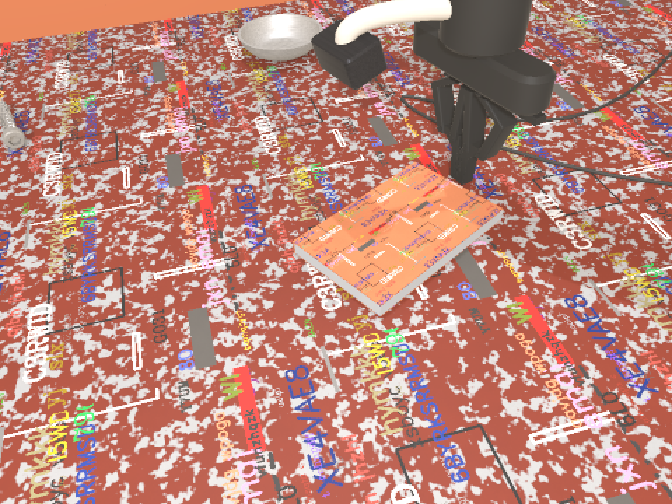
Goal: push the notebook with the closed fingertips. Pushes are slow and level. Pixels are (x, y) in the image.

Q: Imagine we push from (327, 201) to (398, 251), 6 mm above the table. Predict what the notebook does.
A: It slides, and turns counterclockwise by about 30° (seen from above).
